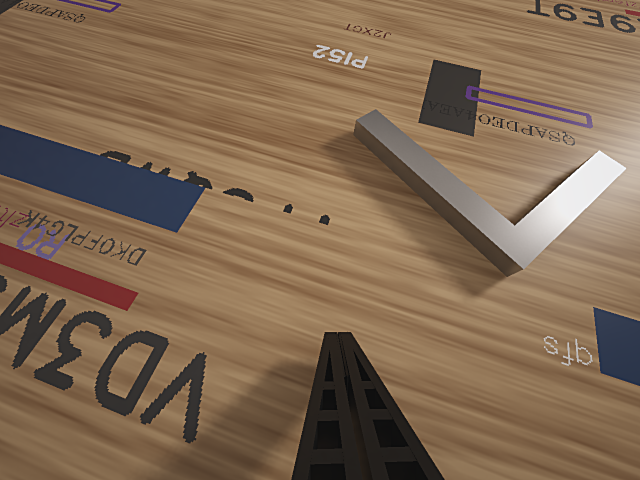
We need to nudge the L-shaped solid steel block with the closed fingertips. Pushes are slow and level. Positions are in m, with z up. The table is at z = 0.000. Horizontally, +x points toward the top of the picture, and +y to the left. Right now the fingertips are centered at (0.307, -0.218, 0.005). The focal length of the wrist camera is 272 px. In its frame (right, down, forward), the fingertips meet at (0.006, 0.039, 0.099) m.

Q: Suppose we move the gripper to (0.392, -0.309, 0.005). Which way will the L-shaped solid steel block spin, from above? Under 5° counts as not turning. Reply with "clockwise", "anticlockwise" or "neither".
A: neither
